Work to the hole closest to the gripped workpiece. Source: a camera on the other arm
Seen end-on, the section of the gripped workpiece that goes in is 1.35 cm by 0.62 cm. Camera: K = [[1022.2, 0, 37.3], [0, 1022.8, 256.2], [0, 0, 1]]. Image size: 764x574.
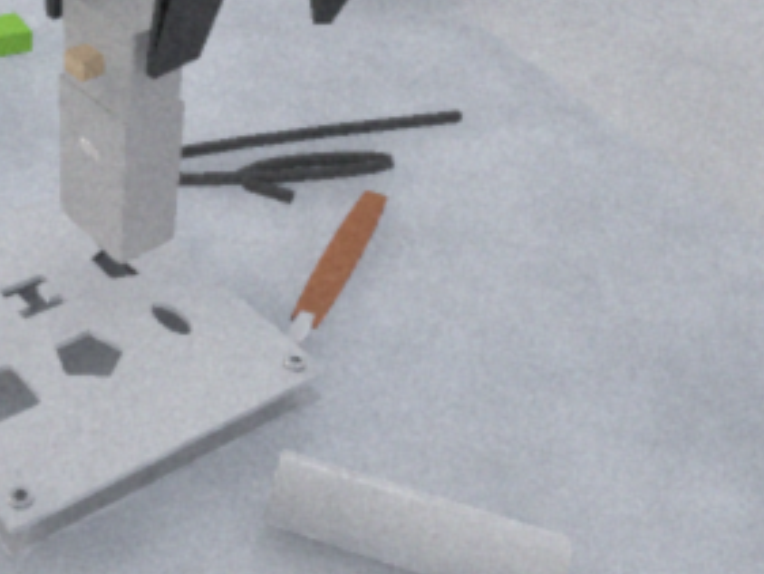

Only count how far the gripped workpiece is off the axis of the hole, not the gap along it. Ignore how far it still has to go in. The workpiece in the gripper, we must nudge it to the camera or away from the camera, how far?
Away from the camera, 2 mm.
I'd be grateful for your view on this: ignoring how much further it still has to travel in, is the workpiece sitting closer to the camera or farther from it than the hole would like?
closer
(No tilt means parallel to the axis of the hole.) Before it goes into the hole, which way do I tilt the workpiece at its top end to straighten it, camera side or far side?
Far side
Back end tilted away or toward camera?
toward
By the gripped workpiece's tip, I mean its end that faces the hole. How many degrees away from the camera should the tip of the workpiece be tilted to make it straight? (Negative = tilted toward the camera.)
-3°
